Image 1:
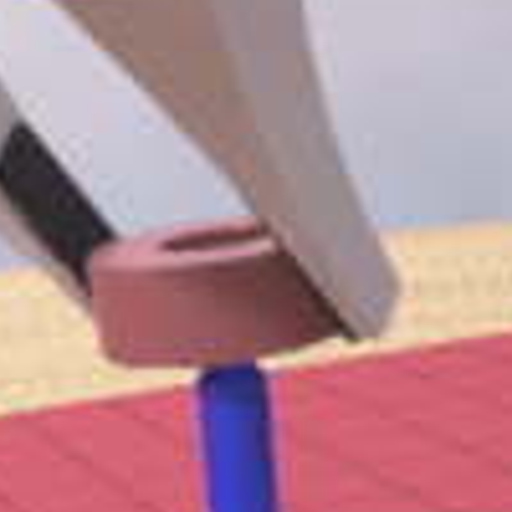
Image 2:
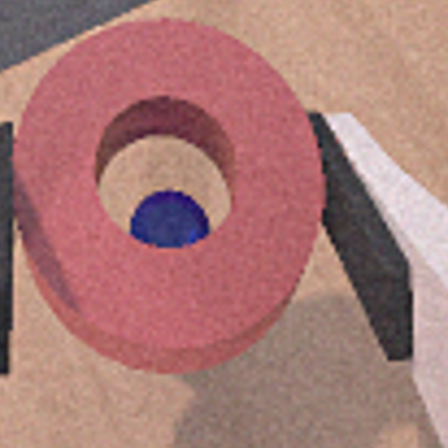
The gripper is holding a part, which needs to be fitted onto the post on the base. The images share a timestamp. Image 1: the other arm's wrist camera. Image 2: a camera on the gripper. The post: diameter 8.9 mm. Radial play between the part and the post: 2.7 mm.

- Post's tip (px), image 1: (229, 361)
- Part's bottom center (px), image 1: (228, 337)
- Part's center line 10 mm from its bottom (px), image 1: (217, 255)
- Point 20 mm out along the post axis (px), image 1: (215, 194)
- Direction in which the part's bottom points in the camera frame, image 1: [0.16, 0.95, 0.26]
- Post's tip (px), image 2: (171, 227)
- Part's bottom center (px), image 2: (163, 205)
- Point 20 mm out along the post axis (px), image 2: (183, 157)
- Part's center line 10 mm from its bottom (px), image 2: (165, 175)
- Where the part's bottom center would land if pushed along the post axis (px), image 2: (161, 213)
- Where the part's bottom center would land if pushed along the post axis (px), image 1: (230, 358)
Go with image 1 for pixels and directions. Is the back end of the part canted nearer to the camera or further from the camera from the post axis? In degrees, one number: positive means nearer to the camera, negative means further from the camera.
1
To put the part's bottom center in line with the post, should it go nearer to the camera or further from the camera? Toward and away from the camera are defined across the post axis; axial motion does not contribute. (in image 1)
Nearer
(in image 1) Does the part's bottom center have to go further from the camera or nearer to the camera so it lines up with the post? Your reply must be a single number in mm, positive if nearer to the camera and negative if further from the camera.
1.6
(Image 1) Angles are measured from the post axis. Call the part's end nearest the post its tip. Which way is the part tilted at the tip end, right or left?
Right
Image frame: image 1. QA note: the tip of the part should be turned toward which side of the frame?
Left
